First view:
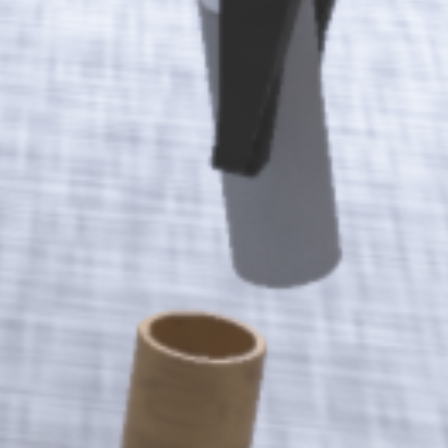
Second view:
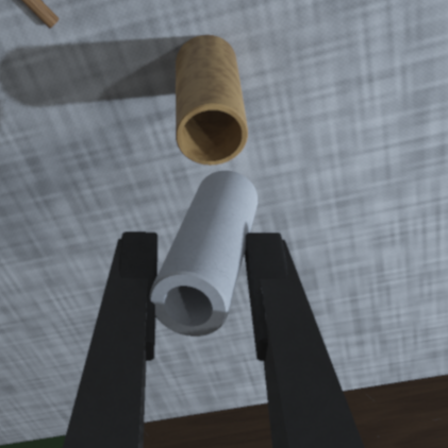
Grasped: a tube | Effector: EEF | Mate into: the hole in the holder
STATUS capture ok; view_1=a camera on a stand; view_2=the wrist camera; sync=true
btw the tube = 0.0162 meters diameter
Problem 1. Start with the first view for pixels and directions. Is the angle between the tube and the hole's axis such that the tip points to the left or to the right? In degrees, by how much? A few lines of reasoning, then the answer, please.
Tip at [286, 258]
10 mm back along its center line: [280, 204]
If it were straight, that would be at [296, 199]
The difference has a component of 15.3 px to the left
At about 6.85 px/mm, that's 15.3 / 6.85 = 2.2 mm
Its tail end leans asin(2.2 / 10) = 13° that way, so its tip points to the right
Final answer: 13 degrees right
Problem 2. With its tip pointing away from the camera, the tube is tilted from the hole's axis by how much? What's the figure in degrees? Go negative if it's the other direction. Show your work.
If it were straight, the tube would be seen about 67° from end-on
It's seen about 56° from end-on
Its tail end leans 67 - 56 = 11° nearer to the camera, so its tip points further from the camera
Final answer: 11
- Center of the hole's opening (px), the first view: [202, 335]
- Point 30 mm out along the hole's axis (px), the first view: [228, 158]
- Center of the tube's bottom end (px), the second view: [227, 198]
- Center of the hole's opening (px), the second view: [211, 136]
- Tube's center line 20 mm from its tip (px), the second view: [213, 236]
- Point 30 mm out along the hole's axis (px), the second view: [217, 206]
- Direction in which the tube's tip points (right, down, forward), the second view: [0.23, -0.50, 0.83]
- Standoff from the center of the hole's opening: 14.2 mm
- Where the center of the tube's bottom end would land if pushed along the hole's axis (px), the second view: [224, 166]
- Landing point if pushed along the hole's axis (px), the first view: [273, 341]
